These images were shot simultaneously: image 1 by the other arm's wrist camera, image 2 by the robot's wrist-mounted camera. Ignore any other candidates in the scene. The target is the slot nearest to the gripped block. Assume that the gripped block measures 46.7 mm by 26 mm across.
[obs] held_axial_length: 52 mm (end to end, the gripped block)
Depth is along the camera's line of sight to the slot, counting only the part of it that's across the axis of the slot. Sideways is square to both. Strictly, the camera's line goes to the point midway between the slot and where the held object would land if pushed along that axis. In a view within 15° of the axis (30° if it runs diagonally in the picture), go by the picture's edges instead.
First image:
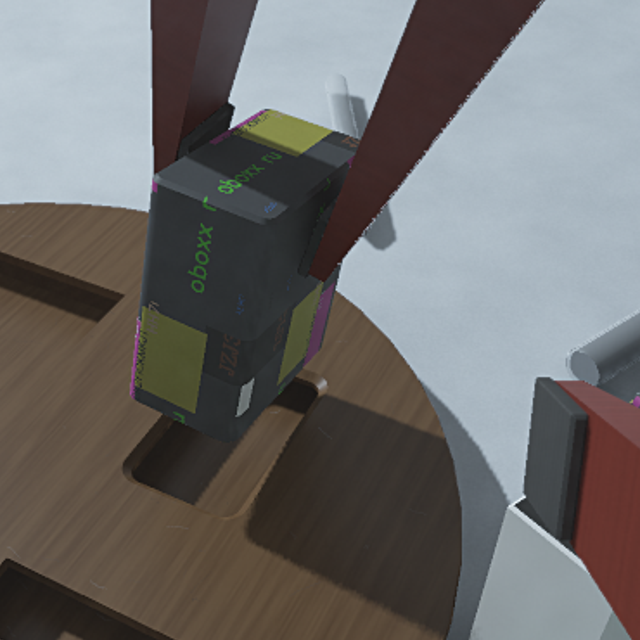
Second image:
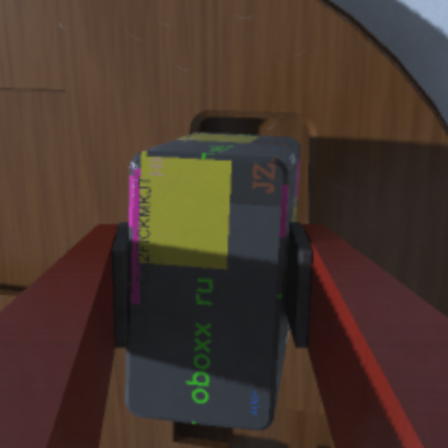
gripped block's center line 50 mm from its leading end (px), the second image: (204, 291)
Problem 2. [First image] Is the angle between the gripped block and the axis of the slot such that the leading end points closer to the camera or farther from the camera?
closer
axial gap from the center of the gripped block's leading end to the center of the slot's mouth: 17.3 mm
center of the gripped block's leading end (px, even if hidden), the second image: (239, 235)
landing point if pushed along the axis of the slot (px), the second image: (252, 211)
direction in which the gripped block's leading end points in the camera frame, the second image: [0.18, -0.18, 0.97]
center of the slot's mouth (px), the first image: (228, 424)
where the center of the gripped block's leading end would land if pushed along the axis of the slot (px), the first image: (230, 424)
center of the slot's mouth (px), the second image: (251, 213)
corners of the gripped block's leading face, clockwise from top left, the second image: (191, 135), (297, 140), (285, 332), (184, 323)
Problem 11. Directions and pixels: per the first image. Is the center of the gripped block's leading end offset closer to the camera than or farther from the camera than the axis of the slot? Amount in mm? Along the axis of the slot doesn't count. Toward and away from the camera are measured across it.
farther, 0.2 mm
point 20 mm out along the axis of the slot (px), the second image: (235, 240)
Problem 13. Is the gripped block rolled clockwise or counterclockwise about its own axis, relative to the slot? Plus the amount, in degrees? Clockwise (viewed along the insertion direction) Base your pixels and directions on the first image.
clockwise, 1°
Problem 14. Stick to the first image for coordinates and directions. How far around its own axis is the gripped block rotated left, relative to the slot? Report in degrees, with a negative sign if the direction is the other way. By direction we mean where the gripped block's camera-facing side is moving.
1
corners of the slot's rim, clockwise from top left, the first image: (226, 347), (324, 381), (231, 517), (124, 471)
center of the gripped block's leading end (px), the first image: (230, 370)
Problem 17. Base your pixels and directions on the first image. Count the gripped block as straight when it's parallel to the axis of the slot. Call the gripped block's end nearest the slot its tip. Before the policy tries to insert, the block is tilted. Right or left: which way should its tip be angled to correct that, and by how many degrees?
Right, 9 degrees
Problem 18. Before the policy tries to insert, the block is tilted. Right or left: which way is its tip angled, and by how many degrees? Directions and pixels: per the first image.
Left, 9 degrees
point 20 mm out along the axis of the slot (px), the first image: (227, 362)
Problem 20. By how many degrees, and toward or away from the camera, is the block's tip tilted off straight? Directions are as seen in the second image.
11 degrees, away from the camera.
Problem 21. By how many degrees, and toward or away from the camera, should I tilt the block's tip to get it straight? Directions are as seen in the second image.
11 degrees, toward the camera.
